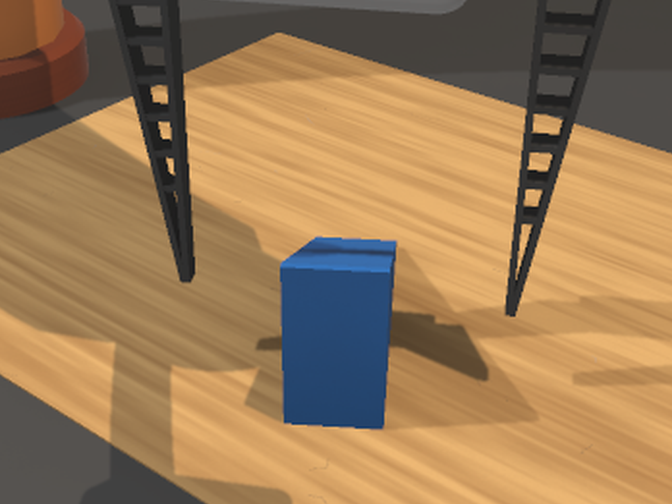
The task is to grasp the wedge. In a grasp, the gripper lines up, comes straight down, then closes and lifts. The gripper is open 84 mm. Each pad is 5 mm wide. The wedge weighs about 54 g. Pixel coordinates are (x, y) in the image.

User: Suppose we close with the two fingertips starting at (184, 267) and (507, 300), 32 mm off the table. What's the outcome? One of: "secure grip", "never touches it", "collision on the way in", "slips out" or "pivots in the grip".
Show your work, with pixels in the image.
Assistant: Way in: clear.
The fingers overlap it by 9 mm from their tips.
Width at the pads: 26 mm
Once gripped, the pads press on it about 5° from head-on.
Weight: about 54 g
Center of mass: (343, 305), 13 mm horizontally from the middle of where it's gripped
The pads can hold that.
Answer: secure grip
